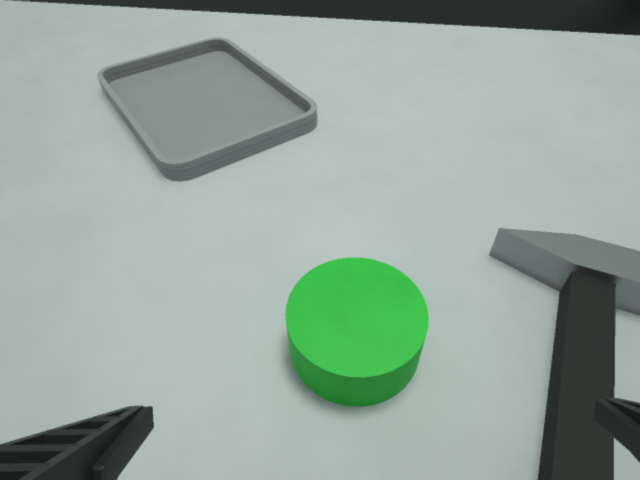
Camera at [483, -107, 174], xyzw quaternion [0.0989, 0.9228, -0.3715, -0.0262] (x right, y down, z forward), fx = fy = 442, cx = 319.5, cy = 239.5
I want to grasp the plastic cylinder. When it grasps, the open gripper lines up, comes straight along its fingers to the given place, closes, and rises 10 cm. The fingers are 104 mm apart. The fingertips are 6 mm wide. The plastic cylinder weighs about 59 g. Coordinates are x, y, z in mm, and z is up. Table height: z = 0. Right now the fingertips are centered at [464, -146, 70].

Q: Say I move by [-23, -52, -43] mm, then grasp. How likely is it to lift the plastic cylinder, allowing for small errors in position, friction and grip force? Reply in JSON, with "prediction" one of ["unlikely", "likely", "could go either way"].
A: {"prediction": "could go either way"}

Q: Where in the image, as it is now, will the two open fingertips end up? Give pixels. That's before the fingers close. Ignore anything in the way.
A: [251, 320] and [516, 315]

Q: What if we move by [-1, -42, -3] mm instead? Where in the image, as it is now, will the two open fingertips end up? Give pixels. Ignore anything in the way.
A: [168, 285] and [506, 279]

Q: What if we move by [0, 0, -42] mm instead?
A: [194, 471] and [535, 466]

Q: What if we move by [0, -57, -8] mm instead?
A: [170, 262] and [478, 256]

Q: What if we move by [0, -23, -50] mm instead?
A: [199, 410] and [493, 406]
